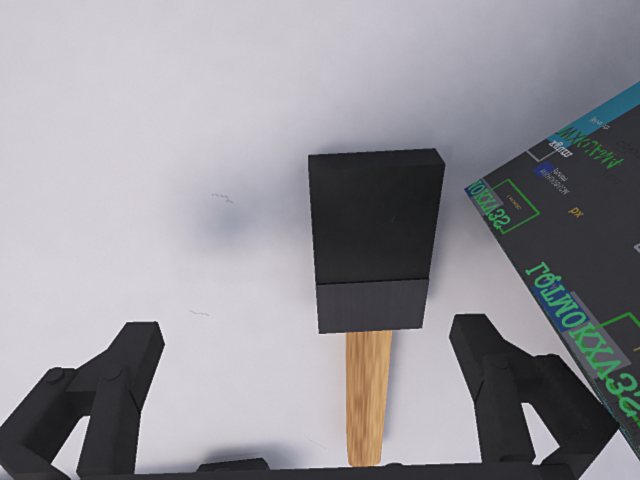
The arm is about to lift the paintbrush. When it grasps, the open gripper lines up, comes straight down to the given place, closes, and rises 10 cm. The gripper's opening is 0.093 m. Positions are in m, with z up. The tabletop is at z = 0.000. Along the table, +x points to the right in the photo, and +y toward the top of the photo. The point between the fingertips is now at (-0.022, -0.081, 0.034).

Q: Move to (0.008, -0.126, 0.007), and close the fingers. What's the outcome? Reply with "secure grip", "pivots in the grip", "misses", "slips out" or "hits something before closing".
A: secure grip
